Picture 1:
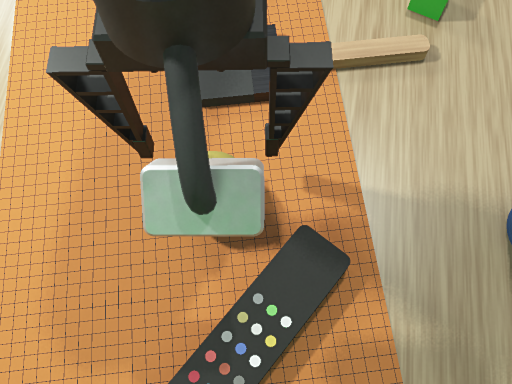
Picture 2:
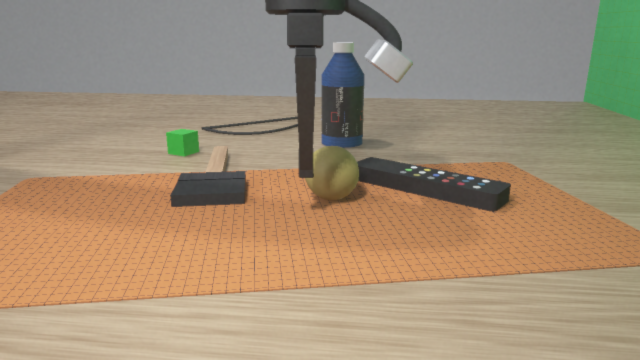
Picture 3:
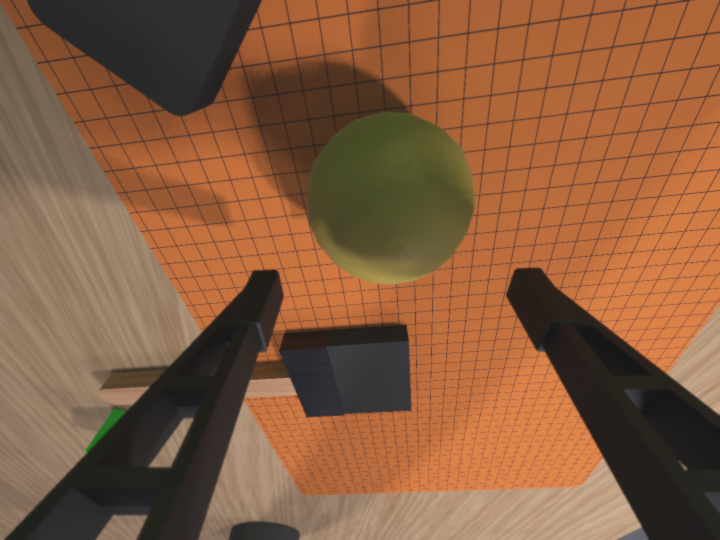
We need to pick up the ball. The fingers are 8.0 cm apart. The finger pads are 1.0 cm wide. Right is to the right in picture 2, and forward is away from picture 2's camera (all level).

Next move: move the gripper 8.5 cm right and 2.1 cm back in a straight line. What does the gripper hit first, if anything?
Nothing
